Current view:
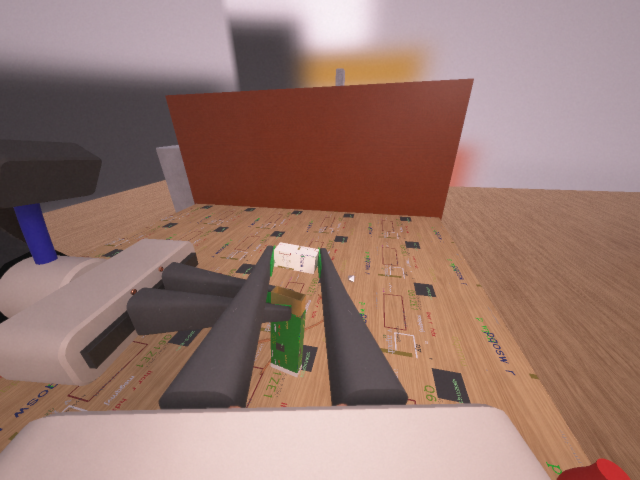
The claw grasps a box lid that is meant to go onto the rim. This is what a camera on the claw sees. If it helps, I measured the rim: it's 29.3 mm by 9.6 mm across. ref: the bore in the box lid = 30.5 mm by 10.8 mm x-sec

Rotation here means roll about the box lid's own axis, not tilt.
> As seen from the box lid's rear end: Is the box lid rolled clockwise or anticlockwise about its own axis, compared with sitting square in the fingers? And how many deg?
clockwise, 16 degrees
